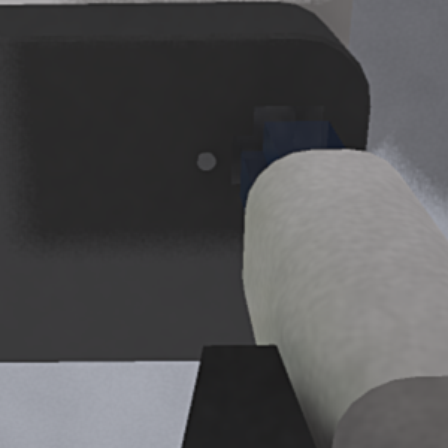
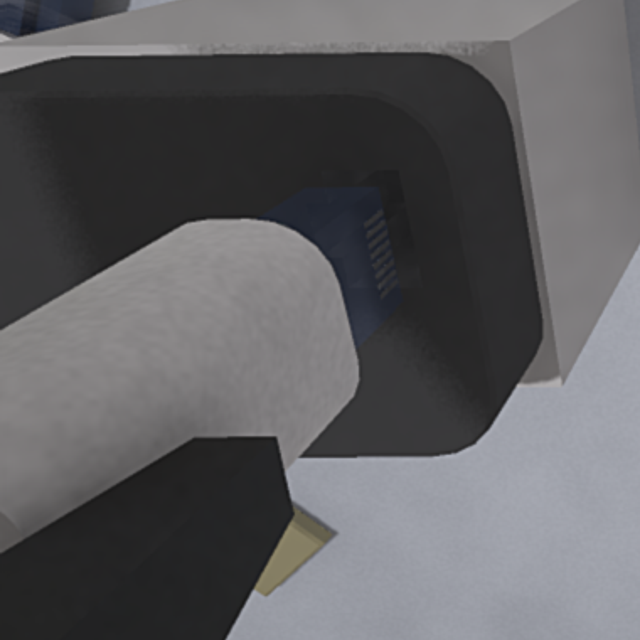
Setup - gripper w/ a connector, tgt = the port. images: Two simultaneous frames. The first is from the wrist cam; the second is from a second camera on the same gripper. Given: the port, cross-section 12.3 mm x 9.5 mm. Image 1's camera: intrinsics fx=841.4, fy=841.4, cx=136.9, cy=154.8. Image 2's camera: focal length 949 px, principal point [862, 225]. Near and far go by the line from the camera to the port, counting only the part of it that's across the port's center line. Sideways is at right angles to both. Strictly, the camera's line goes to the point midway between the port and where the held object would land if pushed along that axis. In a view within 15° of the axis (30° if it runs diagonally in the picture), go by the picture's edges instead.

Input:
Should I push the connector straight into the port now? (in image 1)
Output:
Yes. It's lined up and straight, so push it straight in.
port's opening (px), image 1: [285, 159]
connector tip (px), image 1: [292, 172]
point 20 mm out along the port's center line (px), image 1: [323, 248]
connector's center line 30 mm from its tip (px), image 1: [365, 338]
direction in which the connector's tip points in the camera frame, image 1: [0.00, -0.38, 0.92]
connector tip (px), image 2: [356, 244]
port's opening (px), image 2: [373, 230]
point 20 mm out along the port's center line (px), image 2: [249, 330]
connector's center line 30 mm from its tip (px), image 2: [127, 432]
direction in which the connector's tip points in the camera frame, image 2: [0.00, -0.38, 0.92]
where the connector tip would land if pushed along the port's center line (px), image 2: [374, 230]
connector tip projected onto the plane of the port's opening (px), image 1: [287, 159]

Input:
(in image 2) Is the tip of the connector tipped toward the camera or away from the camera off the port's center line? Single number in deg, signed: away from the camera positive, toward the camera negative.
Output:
0
